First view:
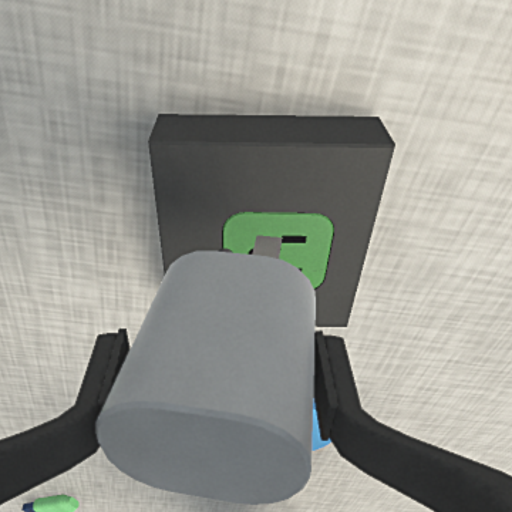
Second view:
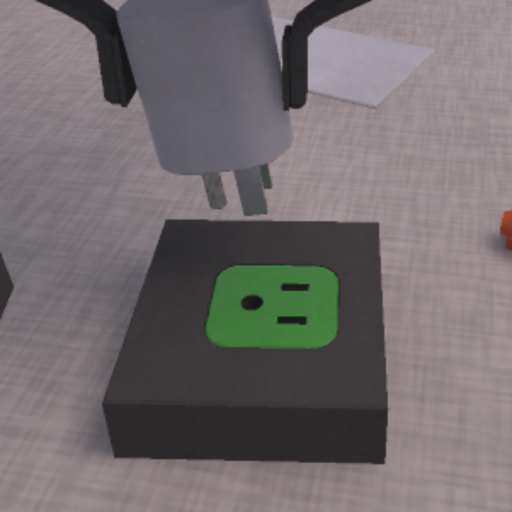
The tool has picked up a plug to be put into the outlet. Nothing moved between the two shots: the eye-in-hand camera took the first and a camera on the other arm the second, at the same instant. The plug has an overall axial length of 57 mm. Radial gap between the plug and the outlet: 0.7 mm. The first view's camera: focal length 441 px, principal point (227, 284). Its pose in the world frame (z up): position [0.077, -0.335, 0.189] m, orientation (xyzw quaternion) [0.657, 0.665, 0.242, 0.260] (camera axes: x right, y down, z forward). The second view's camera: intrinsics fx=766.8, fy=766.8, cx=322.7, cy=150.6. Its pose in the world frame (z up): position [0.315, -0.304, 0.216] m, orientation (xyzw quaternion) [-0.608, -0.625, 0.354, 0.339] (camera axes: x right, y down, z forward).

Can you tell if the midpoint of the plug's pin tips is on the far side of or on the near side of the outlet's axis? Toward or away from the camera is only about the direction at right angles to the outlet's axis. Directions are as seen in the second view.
far side
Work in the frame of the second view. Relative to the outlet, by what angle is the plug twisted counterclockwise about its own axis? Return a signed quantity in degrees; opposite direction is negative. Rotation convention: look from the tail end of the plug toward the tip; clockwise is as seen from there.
0
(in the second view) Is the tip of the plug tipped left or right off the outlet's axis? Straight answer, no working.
right
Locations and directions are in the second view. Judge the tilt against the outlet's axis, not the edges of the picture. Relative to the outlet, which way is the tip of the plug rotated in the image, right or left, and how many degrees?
Right, 8 degrees
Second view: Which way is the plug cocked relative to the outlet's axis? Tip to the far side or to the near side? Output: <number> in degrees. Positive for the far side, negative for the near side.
-4
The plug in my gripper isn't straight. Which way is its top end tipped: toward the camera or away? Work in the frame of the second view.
Away from the camera.
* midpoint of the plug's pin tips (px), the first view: (248, 256)
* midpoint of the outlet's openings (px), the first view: (275, 255)
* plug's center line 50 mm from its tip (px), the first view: (209, 421)
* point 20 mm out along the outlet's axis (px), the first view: (279, 298)
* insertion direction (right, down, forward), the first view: [0.03, -0.66, 0.75]
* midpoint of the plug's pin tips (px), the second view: (240, 203)
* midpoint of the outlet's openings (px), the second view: (274, 302)
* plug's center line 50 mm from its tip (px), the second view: (198, 25)
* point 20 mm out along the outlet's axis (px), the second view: (270, 242)
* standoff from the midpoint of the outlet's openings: 20.9 mm
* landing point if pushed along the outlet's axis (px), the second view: (245, 264)
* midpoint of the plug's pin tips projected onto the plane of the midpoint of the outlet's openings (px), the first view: (247, 213)
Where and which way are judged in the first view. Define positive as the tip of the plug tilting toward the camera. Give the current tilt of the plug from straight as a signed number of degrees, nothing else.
-4
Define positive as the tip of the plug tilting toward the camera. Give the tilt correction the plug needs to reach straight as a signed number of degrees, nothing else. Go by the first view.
4
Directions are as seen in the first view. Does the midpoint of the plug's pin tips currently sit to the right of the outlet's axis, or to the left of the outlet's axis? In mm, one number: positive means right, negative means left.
-7.9
